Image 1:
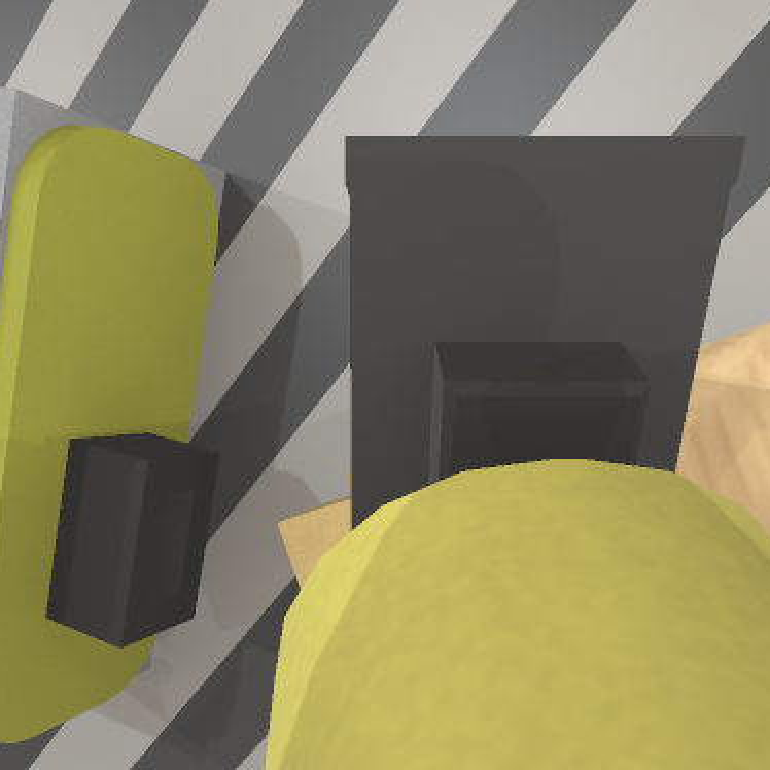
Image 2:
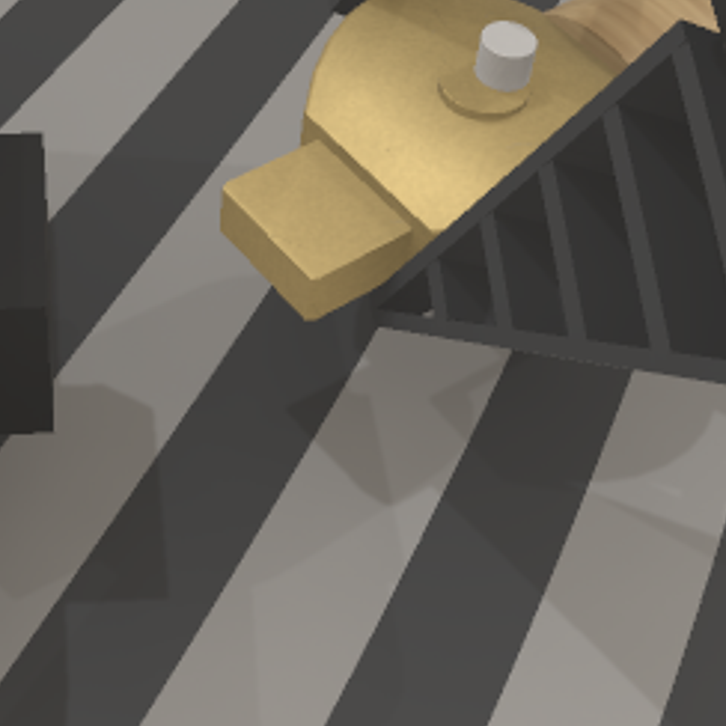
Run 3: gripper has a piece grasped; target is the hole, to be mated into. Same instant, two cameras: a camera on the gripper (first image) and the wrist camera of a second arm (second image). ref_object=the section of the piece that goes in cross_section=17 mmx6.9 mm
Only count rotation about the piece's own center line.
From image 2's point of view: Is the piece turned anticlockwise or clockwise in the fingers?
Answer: Anticlockwise

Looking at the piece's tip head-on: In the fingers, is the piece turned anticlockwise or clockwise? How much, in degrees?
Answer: Anticlockwise, 18.6°
